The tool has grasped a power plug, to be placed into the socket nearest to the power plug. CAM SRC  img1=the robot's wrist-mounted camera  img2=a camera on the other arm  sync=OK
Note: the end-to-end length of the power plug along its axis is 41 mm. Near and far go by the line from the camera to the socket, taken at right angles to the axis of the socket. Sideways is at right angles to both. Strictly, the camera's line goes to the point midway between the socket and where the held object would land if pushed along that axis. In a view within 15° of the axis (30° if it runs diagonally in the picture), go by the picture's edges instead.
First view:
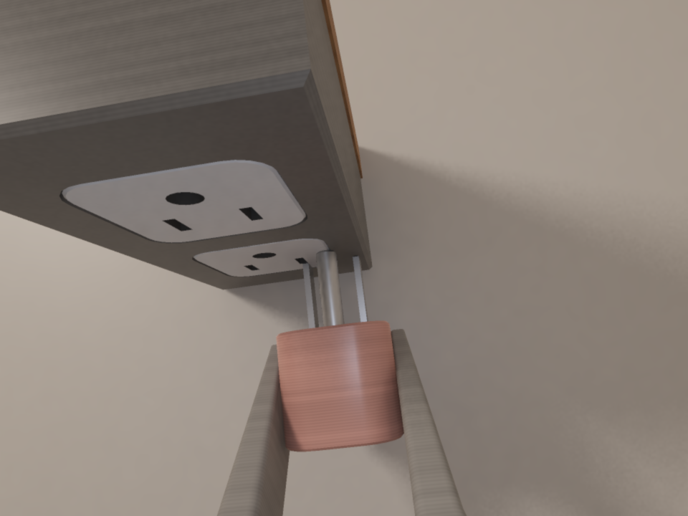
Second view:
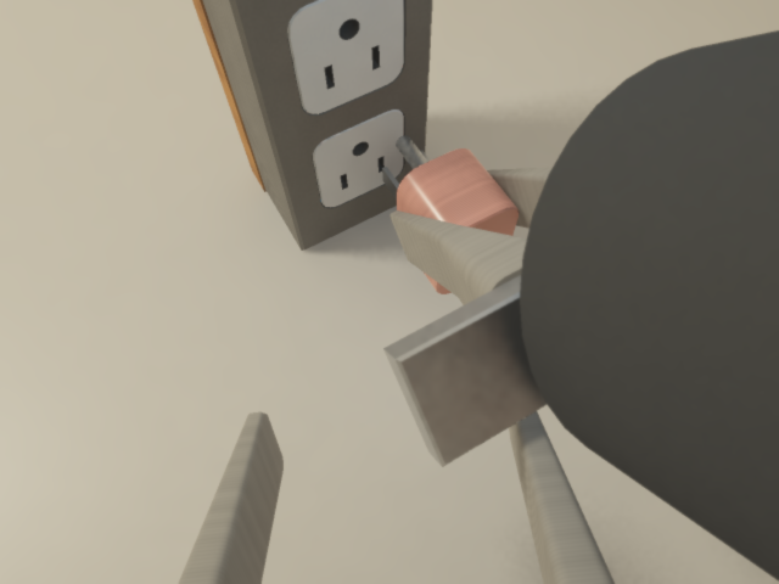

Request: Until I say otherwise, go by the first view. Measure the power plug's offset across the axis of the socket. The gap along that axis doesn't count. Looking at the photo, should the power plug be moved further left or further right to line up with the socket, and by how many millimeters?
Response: Further left, 14.0 mm
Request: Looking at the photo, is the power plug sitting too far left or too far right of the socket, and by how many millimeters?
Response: Too far right, 14.0 mm
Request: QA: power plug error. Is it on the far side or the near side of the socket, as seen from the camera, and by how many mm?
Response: Far side, 1.8 mm
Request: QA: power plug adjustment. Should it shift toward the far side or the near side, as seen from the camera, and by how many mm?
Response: Near side, 1.8 mm
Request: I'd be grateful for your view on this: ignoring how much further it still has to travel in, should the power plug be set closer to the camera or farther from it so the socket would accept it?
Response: closer
